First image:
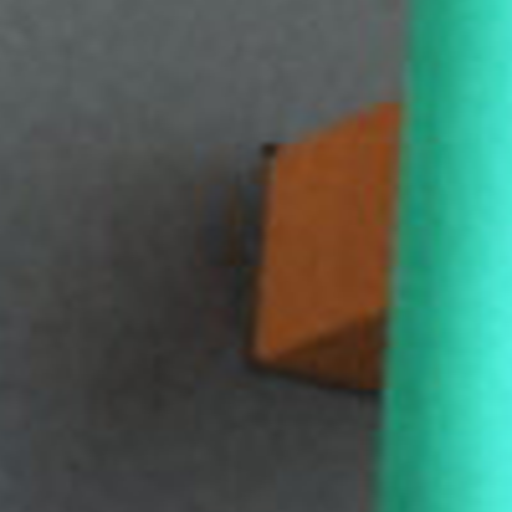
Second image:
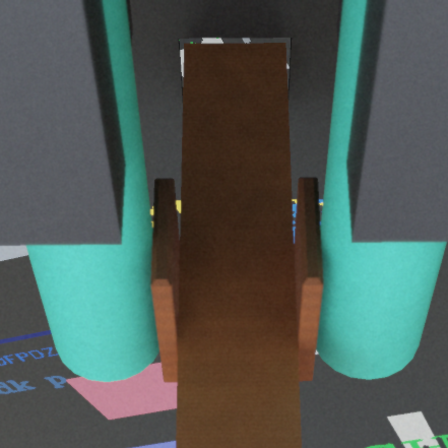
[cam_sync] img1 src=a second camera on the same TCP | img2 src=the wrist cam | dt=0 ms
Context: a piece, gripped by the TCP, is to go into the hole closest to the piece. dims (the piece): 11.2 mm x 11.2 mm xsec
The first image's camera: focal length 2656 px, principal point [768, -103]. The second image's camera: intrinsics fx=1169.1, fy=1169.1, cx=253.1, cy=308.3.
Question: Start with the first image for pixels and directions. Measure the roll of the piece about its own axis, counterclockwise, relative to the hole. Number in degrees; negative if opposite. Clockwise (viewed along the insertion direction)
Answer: 0
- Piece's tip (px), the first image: [353, 279]
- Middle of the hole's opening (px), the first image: [351, 280]
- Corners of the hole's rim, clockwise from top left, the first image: [262, 140], [451, 198], [438, 417], [241, 370]
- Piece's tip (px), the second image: [235, 77]
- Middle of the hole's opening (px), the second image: [235, 76]
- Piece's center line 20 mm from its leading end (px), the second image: [236, 222]
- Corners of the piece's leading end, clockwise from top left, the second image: [184, 43], [286, 42], [283, 109], [188, 110]
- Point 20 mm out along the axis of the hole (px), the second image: [236, 221]
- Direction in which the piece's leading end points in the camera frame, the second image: [-0.01, -0.86, 0.51]
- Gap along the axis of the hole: 0.2 mm
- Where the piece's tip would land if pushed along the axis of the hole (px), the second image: [235, 76]
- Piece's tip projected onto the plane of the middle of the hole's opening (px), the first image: [351, 280]
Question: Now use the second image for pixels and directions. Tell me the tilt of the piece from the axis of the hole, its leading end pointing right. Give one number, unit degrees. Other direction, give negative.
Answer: 0
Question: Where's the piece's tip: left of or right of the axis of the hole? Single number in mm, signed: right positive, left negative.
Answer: 0.0
